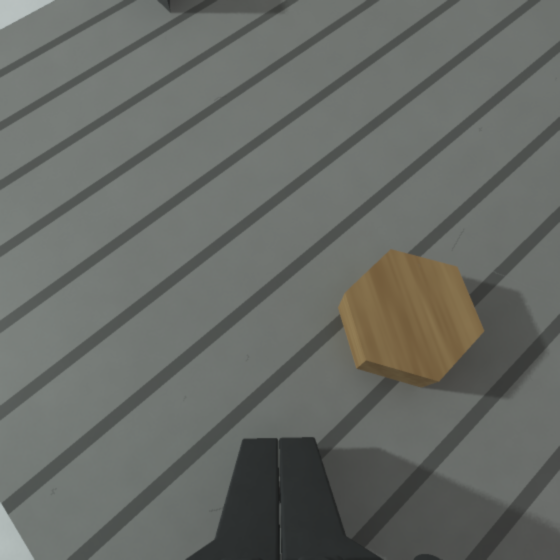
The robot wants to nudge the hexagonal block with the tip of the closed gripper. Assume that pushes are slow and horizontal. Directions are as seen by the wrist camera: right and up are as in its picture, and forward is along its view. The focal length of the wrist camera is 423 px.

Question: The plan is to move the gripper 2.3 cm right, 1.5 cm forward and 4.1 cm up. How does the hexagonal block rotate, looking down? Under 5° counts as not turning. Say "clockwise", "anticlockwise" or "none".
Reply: clockwise
